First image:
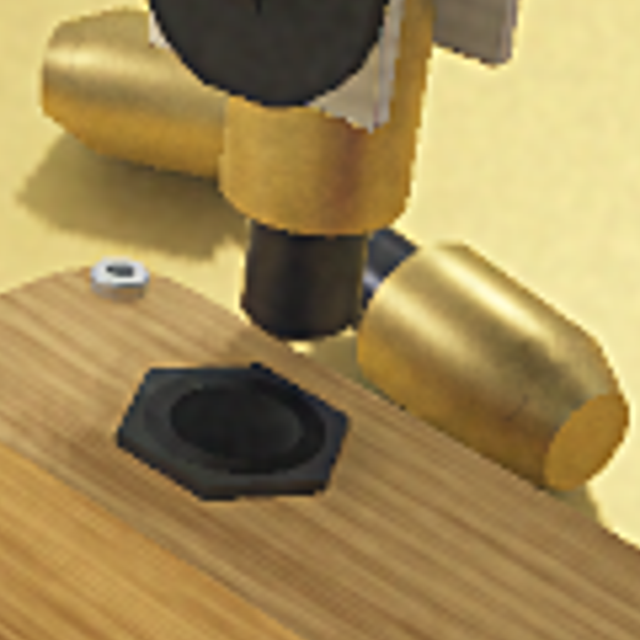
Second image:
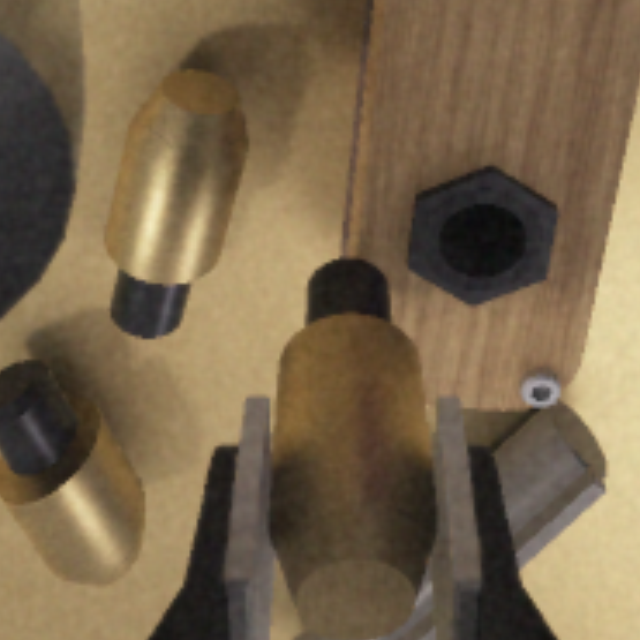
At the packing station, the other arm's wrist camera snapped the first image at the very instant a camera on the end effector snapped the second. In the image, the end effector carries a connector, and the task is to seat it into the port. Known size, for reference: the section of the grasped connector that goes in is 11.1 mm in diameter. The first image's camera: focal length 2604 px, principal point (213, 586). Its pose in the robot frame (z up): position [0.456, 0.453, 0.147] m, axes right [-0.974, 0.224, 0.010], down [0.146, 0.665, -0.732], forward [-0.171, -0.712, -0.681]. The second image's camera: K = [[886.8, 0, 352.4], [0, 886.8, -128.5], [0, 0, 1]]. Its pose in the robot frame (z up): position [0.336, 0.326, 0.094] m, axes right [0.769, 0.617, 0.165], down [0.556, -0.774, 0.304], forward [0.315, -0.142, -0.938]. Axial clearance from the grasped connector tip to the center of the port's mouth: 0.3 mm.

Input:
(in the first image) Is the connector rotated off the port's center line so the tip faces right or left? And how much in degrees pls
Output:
Right, 2°

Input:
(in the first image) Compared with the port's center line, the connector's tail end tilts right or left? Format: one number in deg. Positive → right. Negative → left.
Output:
-2

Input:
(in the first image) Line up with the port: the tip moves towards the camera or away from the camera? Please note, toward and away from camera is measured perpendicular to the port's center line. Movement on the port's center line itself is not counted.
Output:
Towards

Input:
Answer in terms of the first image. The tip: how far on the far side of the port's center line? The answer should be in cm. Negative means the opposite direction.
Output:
1.85
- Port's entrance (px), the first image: (234, 422)
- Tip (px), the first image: (297, 323)
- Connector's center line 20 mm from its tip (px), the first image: (322, 129)
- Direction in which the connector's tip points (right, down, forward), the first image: [-0.09, 0.80, 0.59]
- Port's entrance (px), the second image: (482, 241)
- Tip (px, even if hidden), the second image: (347, 282)
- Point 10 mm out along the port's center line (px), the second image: (493, 298)
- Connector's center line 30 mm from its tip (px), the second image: (353, 503)
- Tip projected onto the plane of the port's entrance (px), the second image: (347, 280)
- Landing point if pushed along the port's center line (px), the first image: (297, 325)
